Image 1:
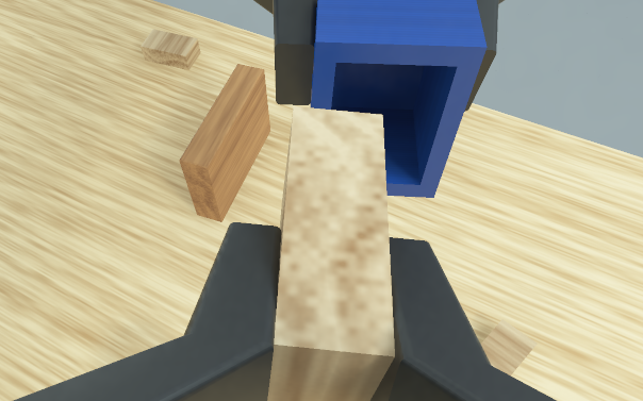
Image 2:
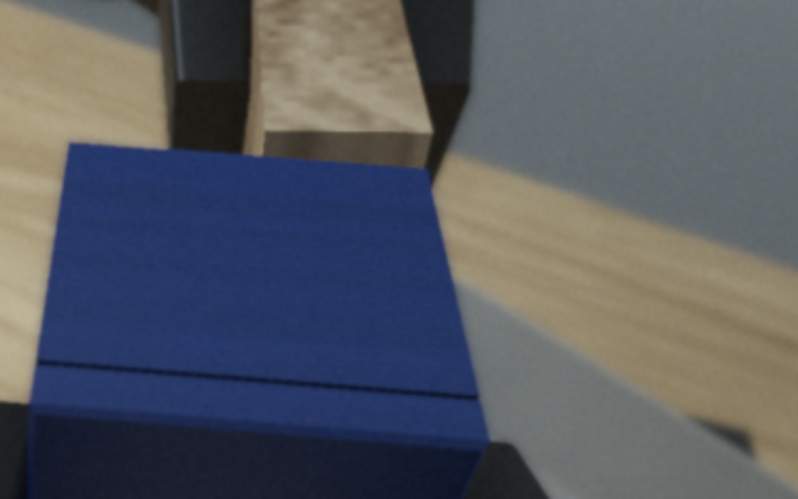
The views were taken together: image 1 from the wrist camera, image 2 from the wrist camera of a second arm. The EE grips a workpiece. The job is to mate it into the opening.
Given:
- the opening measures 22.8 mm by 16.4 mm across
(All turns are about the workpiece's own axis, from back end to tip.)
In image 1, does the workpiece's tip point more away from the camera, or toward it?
away
